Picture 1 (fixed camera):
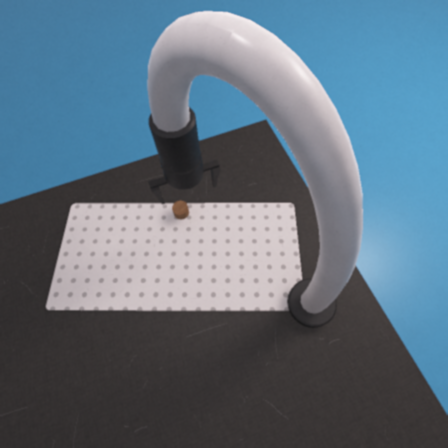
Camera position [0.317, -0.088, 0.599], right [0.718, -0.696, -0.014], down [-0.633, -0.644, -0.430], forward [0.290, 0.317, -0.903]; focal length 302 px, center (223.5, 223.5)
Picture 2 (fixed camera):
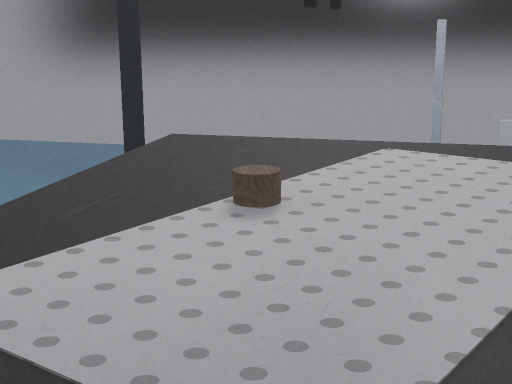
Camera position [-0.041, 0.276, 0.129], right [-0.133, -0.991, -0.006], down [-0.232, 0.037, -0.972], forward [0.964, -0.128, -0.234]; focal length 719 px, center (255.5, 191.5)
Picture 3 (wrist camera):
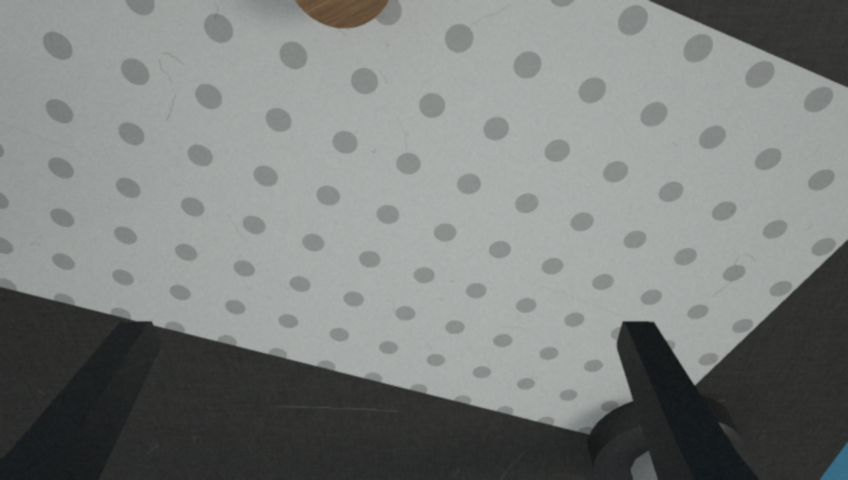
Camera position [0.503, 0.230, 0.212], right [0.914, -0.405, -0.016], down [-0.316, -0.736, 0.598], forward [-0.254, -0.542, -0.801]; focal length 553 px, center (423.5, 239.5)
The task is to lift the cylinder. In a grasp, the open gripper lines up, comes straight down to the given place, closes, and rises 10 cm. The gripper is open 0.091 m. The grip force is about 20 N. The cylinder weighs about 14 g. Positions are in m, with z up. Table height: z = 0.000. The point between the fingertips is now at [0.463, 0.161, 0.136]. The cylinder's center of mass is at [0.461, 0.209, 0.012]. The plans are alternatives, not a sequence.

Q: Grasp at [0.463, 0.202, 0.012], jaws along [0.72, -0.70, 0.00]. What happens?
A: It's held firmly, and lifts cleanly.

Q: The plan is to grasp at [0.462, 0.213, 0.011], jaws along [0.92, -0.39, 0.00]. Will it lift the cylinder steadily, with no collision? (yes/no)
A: yes

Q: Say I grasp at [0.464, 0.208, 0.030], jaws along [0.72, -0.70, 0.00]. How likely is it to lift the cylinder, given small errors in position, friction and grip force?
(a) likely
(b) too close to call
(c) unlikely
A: c

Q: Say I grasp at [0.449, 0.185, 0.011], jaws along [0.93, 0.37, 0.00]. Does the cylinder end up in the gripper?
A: No.

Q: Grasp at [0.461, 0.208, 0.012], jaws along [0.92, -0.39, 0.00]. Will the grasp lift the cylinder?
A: Yes

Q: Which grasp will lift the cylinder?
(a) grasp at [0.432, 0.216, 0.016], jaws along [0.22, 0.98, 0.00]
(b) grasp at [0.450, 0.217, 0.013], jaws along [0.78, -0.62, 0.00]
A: (b)

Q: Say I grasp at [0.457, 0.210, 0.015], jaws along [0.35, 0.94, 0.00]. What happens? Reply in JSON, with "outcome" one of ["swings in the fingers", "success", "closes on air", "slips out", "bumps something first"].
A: {"outcome": "success"}

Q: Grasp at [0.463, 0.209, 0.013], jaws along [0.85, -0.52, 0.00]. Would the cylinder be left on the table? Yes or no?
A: No
